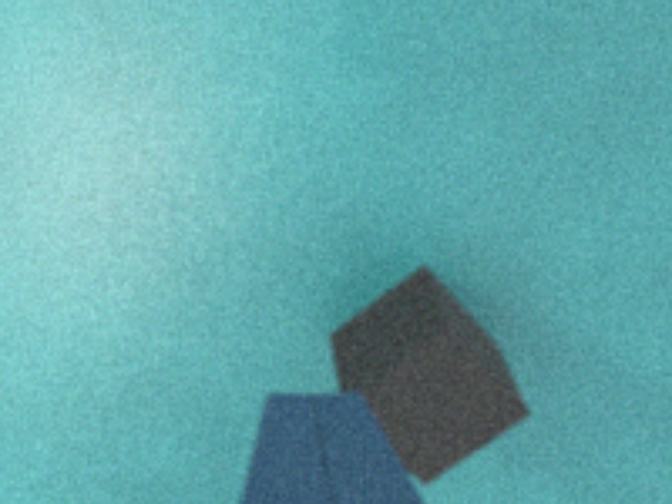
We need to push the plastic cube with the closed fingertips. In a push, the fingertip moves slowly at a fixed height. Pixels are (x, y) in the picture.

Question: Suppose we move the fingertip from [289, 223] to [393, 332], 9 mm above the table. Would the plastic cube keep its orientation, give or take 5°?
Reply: Yes
